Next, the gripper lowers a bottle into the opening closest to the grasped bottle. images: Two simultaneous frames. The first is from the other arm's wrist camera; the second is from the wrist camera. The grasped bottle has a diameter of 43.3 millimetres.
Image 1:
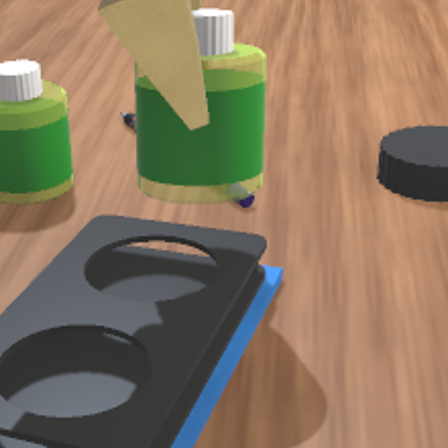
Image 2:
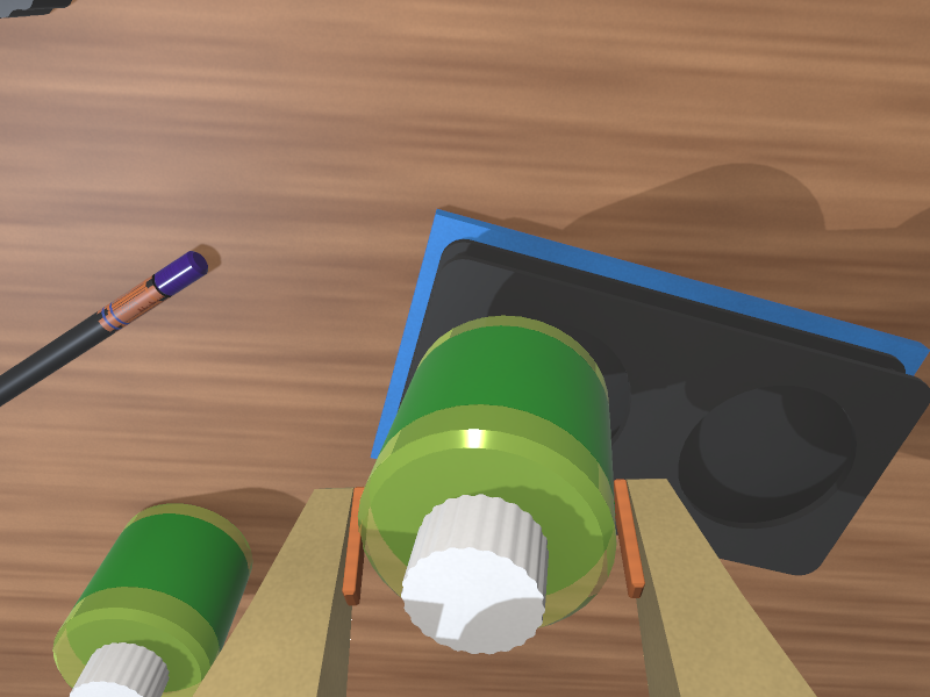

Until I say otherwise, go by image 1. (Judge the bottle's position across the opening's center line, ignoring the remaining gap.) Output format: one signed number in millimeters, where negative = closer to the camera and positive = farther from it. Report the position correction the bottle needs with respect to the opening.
-8.2

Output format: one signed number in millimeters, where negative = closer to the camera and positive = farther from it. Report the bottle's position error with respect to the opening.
8.2

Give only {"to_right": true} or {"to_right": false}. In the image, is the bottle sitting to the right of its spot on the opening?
{"to_right": true}

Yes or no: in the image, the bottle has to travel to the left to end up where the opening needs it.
Yes

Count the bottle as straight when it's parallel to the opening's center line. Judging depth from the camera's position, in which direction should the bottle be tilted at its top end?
Toward the camera's position

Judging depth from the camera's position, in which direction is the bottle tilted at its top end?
Away from the camera's position
